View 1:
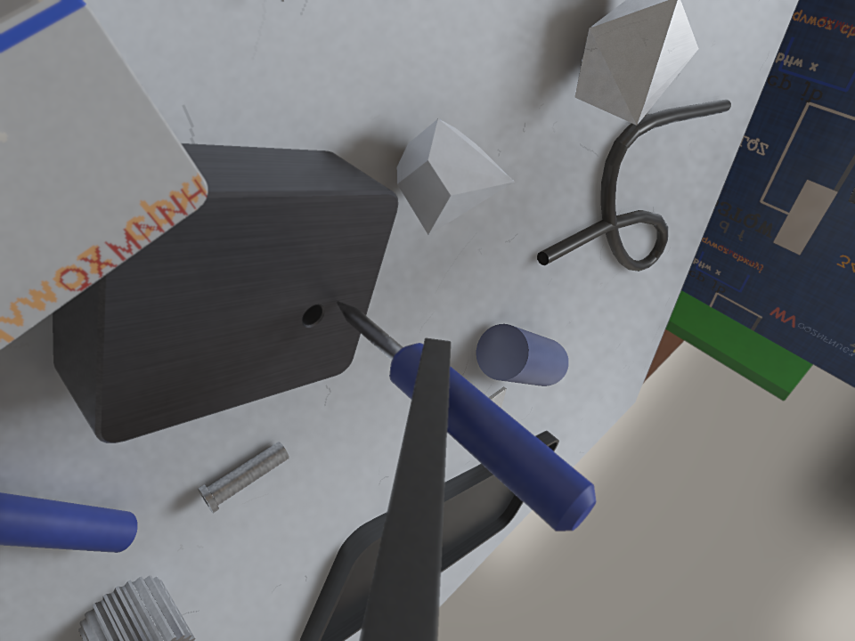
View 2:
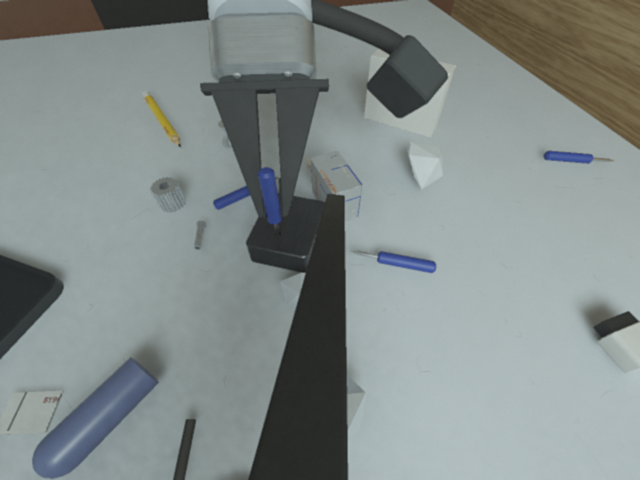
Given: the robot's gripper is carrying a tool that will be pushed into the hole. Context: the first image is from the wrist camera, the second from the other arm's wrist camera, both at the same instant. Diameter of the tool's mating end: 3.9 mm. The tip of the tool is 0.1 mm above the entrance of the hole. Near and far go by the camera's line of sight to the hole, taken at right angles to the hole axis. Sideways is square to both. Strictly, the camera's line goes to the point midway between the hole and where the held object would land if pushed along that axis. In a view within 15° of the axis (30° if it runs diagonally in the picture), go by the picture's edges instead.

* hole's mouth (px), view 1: x=313, y=316
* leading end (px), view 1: x=337, y=302
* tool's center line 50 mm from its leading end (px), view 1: x=491, y=435
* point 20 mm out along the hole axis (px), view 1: x=367, y=365
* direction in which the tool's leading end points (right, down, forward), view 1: [-0.68, -0.54, 0.50]
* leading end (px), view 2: x=278, y=239
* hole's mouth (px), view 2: x=277, y=233
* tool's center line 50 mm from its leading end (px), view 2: x=270, y=195
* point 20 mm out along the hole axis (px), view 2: x=274, y=217
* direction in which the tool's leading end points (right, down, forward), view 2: [0.00, 0.61, 0.79]
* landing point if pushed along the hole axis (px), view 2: x=278, y=239
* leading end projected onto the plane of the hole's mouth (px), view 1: x=337, y=301
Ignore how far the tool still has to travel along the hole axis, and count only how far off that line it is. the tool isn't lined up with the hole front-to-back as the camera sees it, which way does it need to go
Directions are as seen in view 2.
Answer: back, away from the camera
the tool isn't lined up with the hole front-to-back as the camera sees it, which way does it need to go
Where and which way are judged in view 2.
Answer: back, away from the camera
